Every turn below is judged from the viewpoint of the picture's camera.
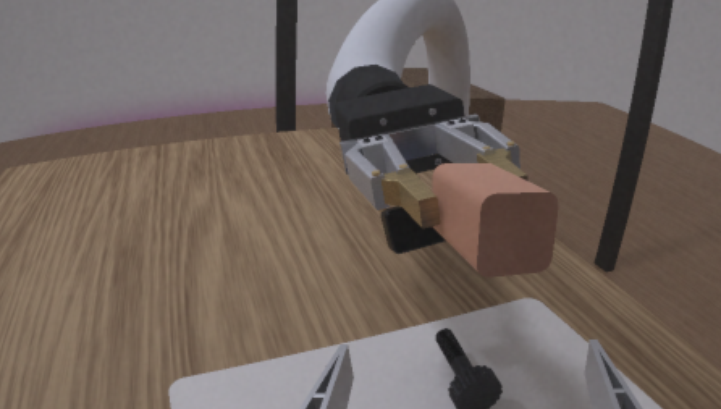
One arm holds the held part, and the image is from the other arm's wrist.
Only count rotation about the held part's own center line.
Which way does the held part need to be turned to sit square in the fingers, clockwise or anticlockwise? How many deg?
11.2 degrees anticlockwise
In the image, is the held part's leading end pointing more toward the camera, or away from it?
toward
